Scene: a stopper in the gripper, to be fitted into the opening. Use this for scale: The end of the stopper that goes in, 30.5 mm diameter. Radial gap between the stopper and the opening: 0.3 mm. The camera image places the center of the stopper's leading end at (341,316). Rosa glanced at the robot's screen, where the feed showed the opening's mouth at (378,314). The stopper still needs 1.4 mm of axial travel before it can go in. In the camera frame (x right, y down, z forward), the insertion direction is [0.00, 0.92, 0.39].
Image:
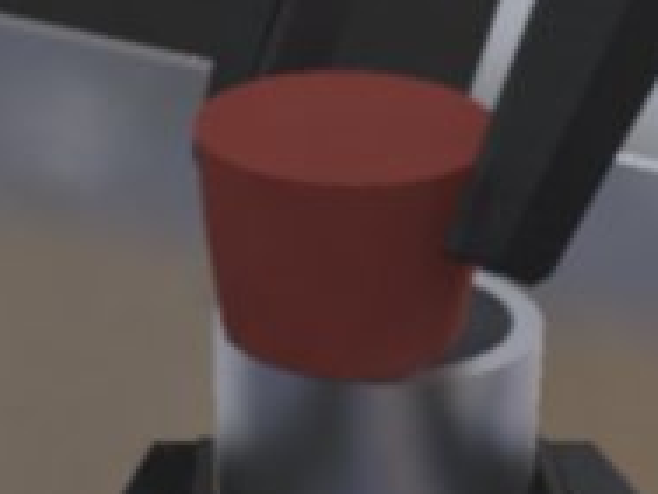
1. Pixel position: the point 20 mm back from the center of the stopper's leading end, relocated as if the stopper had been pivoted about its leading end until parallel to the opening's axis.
(344,144)
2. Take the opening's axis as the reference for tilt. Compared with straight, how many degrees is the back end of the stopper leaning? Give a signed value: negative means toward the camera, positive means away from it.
-5°
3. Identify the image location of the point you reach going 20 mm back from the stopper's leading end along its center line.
(346,150)
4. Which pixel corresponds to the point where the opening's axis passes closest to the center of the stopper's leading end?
(378,303)
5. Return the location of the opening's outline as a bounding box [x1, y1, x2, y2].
[244, 266, 514, 371]
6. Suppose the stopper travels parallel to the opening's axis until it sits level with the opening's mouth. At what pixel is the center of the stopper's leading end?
(340,328)
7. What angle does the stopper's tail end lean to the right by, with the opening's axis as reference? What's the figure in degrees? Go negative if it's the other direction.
1
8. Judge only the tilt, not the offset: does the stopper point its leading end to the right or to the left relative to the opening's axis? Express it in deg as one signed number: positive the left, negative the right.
1
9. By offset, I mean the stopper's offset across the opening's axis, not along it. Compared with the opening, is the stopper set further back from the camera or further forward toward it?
Further forward
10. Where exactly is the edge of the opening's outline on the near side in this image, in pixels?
(378,371)
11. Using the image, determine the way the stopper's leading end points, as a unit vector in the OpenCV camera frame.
[-0.01, 0.88, 0.48]
